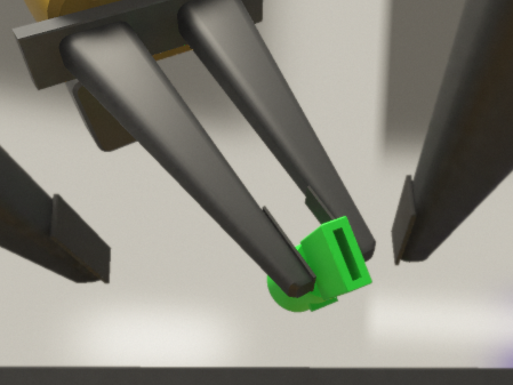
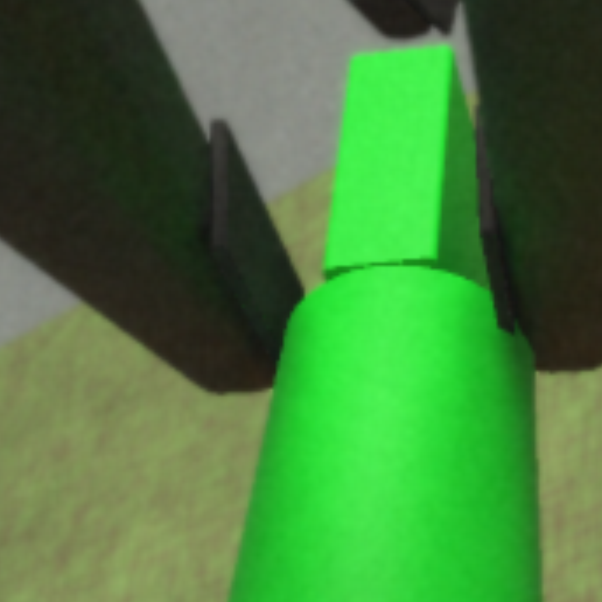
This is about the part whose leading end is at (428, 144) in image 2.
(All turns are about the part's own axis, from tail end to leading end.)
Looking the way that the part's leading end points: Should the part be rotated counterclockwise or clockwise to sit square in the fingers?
clockwise

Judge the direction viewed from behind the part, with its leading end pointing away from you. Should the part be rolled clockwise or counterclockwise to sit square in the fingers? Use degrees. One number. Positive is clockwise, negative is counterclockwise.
6
